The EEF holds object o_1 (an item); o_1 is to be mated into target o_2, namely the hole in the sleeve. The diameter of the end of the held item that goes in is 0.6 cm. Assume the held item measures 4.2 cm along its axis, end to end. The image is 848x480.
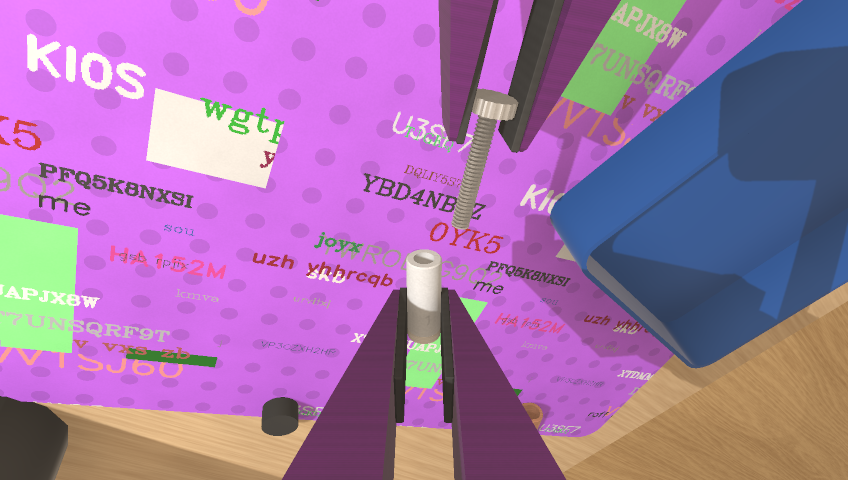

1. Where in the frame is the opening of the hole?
[424, 258]

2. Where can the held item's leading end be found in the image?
[459, 225]

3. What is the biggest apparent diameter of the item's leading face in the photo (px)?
18

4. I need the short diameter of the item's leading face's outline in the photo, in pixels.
8

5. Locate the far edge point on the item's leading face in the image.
[459, 221]

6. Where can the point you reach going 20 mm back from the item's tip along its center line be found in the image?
[474, 168]

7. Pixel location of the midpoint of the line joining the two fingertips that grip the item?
[481, 137]

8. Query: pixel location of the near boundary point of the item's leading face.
[460, 229]

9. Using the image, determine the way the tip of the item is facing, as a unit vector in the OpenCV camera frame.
[-0.19, 0.85, 0.50]

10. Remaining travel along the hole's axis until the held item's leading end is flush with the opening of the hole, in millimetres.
6 mm

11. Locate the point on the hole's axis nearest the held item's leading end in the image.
[424, 242]

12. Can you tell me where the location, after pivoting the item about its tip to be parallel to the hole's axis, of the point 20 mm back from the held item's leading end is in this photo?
[462, 167]

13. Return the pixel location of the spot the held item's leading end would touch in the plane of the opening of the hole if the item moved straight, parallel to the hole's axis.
[459, 240]

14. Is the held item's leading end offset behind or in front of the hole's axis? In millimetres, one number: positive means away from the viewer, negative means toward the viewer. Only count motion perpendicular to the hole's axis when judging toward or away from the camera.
11

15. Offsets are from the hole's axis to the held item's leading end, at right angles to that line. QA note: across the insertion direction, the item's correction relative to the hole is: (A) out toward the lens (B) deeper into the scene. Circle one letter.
A
